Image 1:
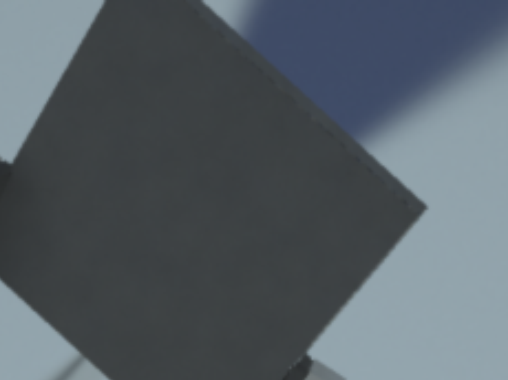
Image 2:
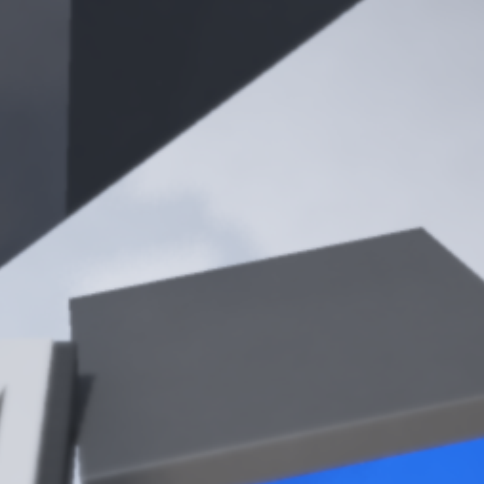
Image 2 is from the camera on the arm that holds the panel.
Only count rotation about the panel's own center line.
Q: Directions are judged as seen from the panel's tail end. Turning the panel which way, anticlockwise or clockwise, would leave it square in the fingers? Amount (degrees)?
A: clockwise, 10°

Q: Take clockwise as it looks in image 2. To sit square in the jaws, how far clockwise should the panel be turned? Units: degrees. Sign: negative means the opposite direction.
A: 10

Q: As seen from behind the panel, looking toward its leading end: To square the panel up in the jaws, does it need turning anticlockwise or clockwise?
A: clockwise

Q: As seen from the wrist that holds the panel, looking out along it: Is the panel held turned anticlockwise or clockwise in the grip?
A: anticlockwise
